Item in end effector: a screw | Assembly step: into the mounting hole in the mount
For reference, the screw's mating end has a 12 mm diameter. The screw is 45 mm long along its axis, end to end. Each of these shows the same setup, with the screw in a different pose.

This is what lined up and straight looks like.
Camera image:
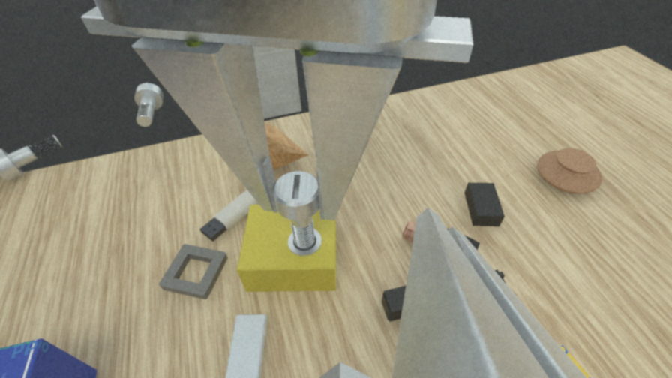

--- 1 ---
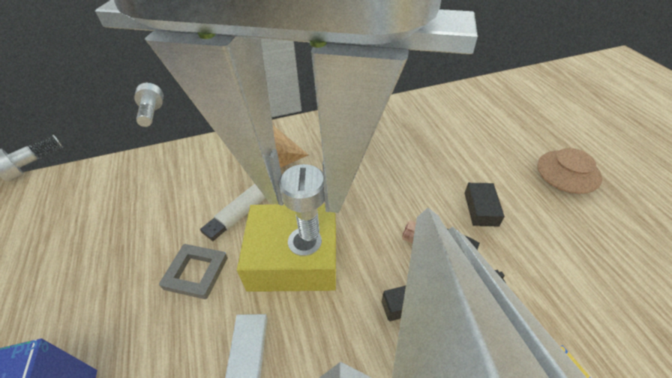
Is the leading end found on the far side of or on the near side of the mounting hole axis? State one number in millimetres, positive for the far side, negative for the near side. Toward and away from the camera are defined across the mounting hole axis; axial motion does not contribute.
+4.4
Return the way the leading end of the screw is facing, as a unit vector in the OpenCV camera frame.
[0.02, 0.67, 0.74]

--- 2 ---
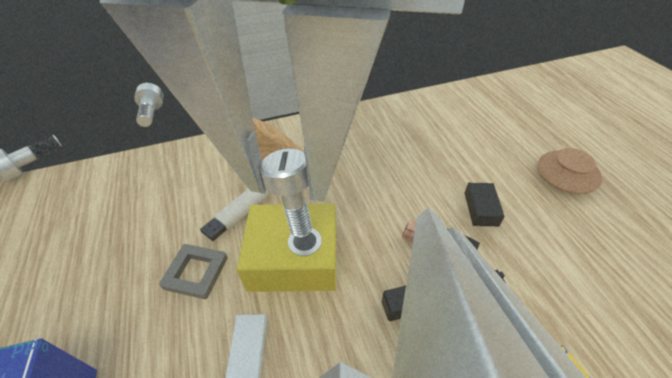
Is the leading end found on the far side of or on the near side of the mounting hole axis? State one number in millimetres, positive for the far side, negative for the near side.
-2.2
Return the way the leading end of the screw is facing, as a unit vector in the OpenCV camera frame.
[0.12, 0.77, 0.62]

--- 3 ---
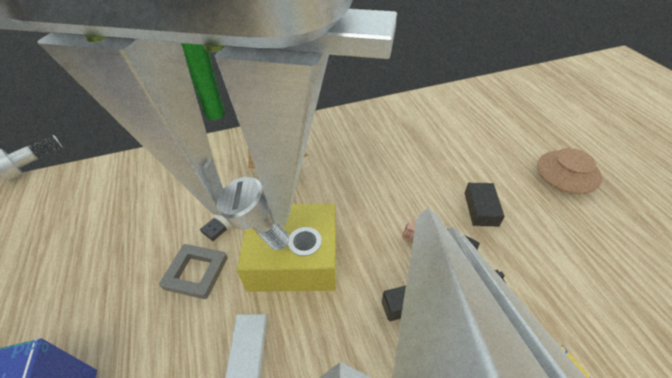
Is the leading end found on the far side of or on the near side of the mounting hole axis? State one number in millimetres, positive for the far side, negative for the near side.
-1.2
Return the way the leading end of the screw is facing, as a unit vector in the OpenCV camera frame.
[0.30, 0.57, 0.77]

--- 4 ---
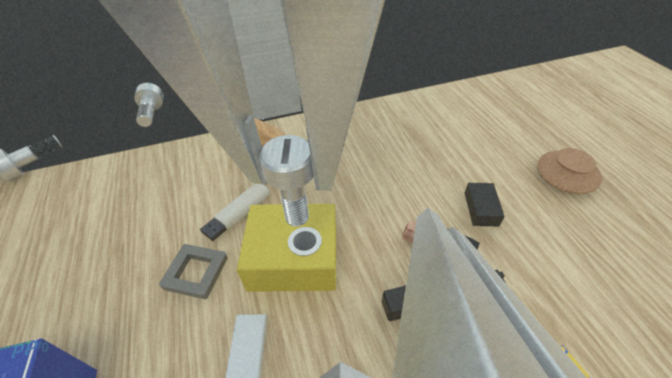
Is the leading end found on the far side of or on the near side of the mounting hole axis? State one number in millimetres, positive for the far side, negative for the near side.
-3.9
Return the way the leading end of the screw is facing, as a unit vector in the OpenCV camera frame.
[0.02, 0.67, 0.74]

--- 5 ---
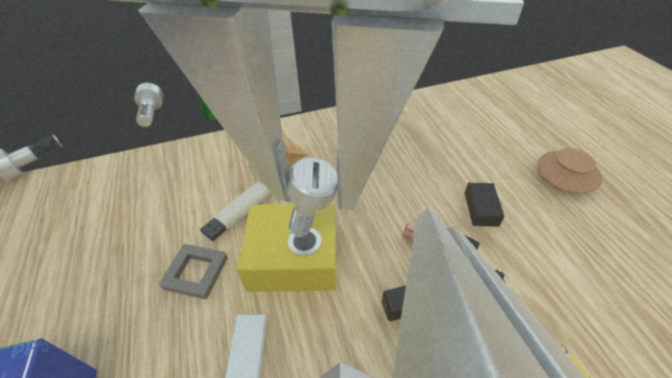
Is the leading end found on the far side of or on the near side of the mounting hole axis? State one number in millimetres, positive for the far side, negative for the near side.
-0.3
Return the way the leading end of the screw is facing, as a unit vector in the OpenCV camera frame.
[-0.25, 0.61, 0.76]

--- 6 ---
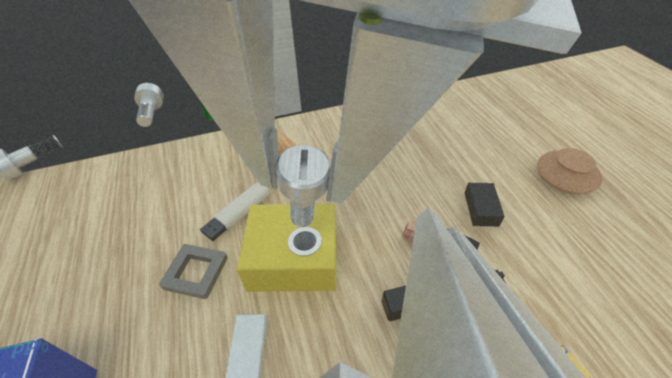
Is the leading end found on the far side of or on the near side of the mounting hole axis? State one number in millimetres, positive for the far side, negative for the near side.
-2.5
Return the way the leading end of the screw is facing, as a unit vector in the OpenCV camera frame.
[-0.10, 0.55, 0.83]

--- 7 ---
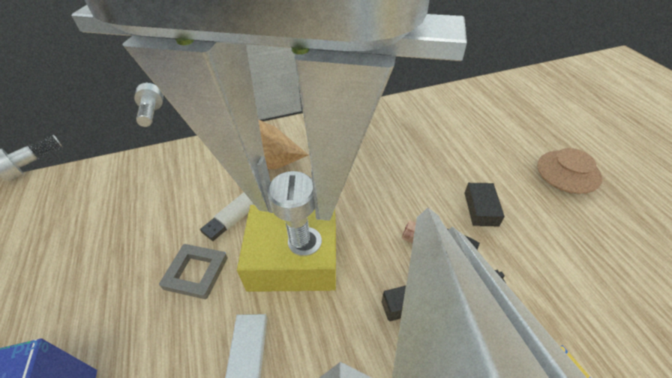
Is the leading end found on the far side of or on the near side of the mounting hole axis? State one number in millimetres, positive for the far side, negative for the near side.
+0.7
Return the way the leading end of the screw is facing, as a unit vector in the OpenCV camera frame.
[0.00, 0.64, 0.77]
